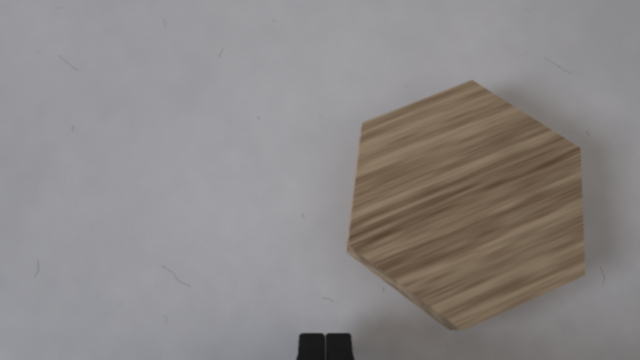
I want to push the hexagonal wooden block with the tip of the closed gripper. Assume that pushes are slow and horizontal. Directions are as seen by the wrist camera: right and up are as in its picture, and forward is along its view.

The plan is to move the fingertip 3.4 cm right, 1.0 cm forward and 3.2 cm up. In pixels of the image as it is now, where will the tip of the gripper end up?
(424, 245)

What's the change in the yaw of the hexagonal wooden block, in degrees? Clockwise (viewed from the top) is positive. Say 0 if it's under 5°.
0

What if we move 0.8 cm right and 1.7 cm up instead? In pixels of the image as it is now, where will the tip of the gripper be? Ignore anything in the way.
(351, 298)
